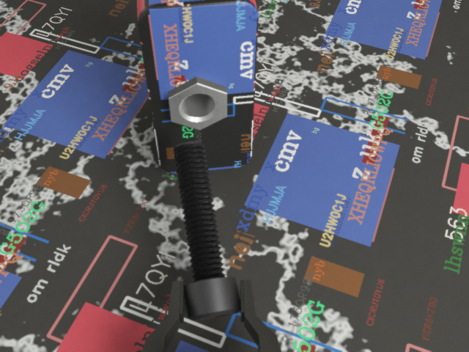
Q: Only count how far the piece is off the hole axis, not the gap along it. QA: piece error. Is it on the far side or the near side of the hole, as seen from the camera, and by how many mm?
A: Far side, 10.3 mm
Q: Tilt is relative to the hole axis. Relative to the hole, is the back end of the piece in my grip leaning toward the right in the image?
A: Yes
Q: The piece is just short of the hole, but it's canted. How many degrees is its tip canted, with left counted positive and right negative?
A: +2.4°
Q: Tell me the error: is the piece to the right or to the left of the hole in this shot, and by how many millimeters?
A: To the left, 8.9 millimeters
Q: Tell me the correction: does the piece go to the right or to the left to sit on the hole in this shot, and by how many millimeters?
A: To the right, 8.9 millimeters
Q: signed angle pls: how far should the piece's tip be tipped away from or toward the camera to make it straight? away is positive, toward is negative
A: +21.8°
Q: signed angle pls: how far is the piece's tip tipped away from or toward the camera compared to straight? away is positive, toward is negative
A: -21.8°
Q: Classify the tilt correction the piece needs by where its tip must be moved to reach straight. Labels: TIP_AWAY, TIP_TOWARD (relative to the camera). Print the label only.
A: TIP_AWAY
